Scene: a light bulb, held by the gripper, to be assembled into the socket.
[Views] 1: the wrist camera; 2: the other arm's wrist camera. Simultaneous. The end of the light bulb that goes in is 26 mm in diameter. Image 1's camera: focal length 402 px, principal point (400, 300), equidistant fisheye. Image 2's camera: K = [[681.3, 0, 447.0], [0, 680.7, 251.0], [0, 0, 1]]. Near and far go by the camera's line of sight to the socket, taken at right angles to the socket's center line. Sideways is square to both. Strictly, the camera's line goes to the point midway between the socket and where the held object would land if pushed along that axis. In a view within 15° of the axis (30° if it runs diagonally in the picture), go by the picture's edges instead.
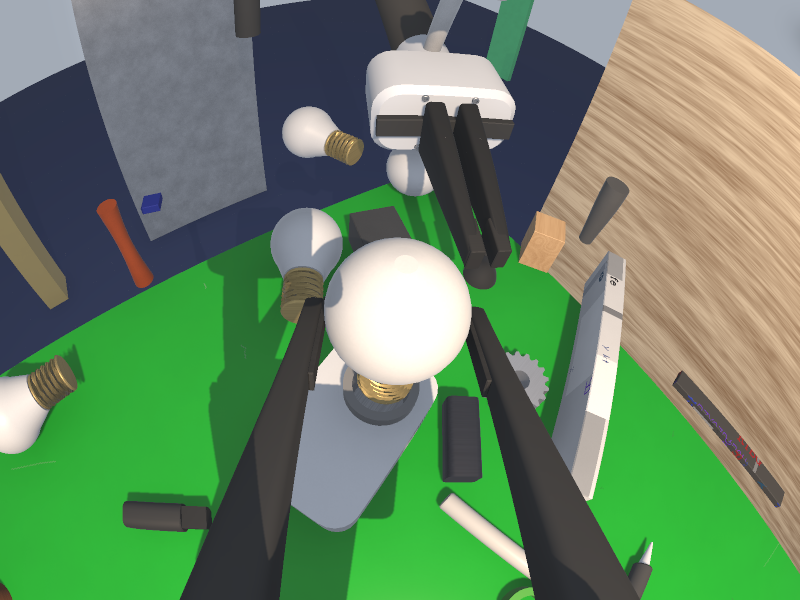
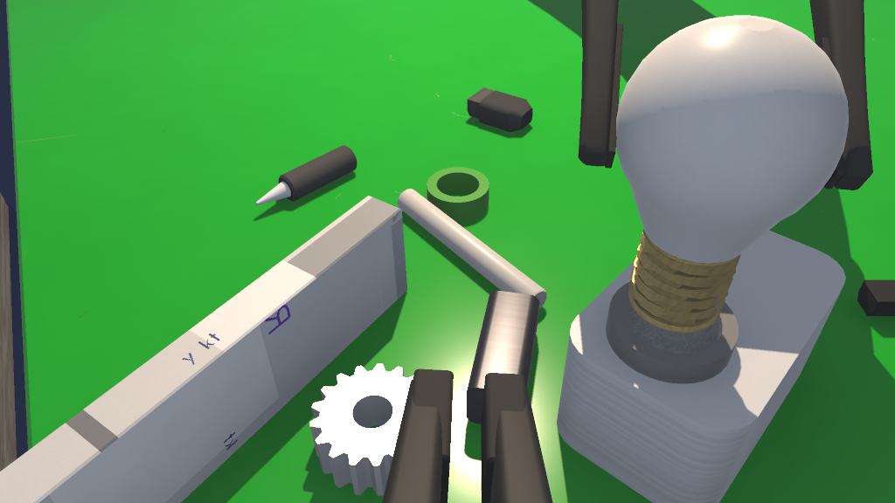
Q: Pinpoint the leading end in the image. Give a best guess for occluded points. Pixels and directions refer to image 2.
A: (672, 302)
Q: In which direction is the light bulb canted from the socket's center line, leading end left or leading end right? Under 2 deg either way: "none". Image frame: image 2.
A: none
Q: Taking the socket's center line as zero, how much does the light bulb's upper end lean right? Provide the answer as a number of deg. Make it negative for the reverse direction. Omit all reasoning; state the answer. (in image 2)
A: 1
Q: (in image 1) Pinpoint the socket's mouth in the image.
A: (381, 384)
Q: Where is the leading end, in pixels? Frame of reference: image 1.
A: (385, 379)
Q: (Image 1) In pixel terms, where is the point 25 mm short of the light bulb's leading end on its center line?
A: (389, 354)
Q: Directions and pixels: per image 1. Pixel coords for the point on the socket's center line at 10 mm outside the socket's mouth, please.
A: (383, 375)
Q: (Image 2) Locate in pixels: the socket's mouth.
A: (672, 317)
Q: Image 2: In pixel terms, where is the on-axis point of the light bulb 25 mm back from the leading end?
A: (693, 233)
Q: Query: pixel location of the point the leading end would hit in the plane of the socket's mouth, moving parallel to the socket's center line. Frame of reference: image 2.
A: (668, 317)
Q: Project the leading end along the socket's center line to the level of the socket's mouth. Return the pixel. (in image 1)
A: (383, 384)
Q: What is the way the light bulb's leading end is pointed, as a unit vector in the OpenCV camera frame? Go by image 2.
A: [0.00, 0.77, 0.64]
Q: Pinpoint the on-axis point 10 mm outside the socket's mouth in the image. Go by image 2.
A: (679, 292)
